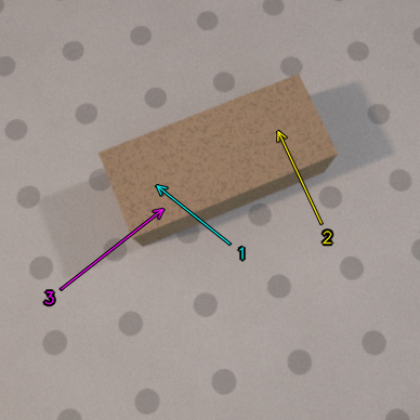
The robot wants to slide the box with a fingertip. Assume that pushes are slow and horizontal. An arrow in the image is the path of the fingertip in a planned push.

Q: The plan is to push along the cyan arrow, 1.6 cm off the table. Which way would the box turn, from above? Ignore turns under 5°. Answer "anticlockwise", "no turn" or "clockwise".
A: clockwise

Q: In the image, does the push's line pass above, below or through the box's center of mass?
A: Below it

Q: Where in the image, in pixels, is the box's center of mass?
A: [218, 163]

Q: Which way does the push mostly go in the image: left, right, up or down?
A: left

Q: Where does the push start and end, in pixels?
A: From [229, 244] to [157, 186]
